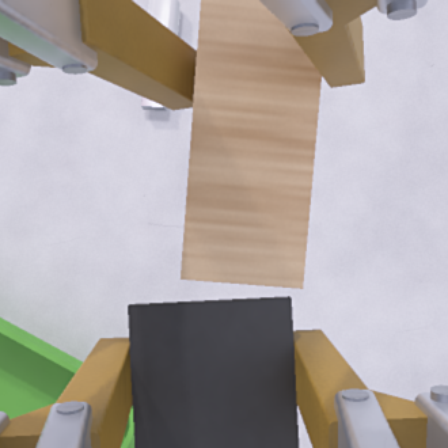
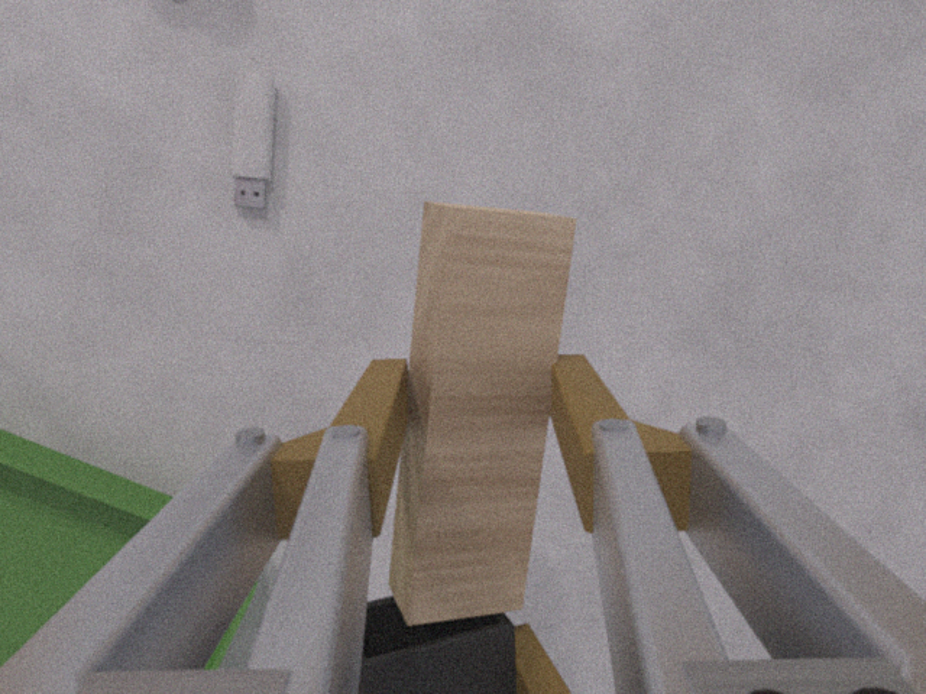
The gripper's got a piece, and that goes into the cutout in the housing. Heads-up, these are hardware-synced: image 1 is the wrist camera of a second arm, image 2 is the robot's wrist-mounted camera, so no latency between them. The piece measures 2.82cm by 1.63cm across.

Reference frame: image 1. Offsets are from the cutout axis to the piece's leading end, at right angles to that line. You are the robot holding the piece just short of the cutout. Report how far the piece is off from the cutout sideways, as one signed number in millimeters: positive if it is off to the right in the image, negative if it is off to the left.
+7.8 mm

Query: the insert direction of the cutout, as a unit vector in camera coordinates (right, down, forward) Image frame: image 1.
[0.05, 1.00, 0.00]

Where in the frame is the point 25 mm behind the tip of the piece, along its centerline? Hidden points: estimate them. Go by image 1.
(247, 177)

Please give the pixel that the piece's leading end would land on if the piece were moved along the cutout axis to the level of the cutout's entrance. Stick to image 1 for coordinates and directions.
(240, 299)

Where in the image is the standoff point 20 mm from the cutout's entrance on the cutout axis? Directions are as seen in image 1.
(203, 219)

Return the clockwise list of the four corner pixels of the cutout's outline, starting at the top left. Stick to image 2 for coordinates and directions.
(346, 611), (468, 581), (501, 620), (366, 657)

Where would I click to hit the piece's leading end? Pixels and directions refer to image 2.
(454, 597)

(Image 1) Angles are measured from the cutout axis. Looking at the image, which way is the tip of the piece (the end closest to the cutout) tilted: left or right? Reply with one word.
left

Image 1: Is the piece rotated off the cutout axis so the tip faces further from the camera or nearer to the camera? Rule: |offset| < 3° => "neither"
Further

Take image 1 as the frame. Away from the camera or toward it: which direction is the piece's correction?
Away from the camera.

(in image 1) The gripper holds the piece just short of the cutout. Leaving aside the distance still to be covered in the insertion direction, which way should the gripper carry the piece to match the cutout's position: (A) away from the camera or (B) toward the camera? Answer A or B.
A

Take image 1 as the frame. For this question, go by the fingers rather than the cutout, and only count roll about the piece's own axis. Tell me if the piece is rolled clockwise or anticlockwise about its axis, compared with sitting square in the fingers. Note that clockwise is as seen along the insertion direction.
Anticlockwise

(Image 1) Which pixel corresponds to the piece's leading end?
(239, 283)

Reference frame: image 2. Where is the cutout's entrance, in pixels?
(422, 615)

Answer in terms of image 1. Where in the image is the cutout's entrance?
(208, 301)

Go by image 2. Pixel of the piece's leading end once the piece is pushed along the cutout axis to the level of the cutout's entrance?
(455, 612)

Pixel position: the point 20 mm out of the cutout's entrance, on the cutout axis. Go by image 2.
(417, 537)

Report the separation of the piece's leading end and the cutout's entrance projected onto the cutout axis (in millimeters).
4.1

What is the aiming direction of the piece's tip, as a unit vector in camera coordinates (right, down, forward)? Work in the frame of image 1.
[-0.08, 0.99, 0.08]

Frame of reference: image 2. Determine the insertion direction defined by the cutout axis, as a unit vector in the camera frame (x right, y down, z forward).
[0.04, 0.98, 0.18]

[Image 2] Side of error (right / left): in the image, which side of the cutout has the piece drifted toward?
Right

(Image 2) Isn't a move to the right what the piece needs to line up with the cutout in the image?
No
